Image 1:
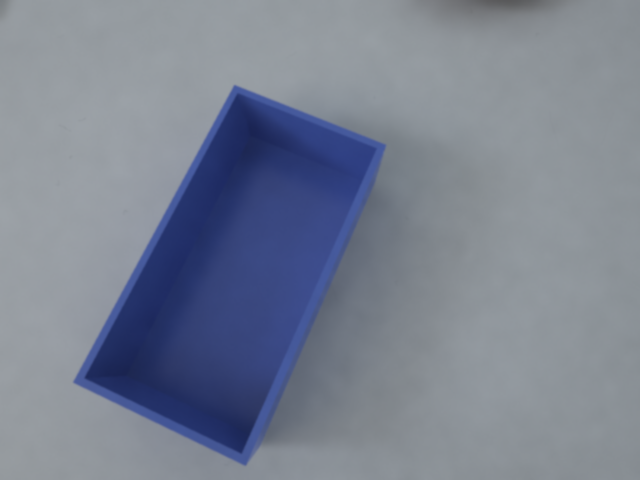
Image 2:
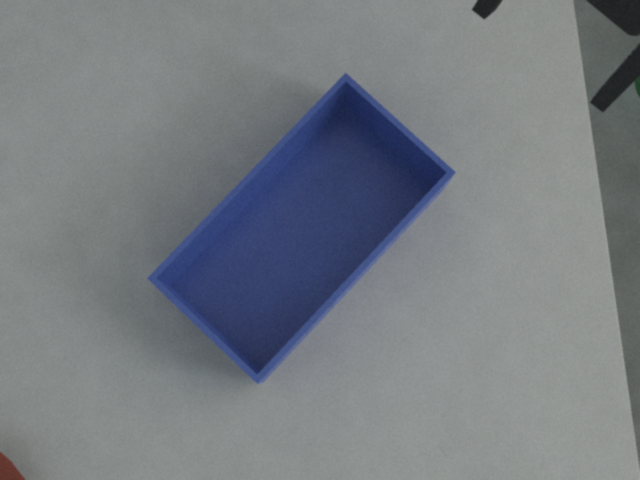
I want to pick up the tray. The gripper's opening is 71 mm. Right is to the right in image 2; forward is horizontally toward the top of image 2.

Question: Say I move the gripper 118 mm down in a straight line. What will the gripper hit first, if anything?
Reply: Nothing
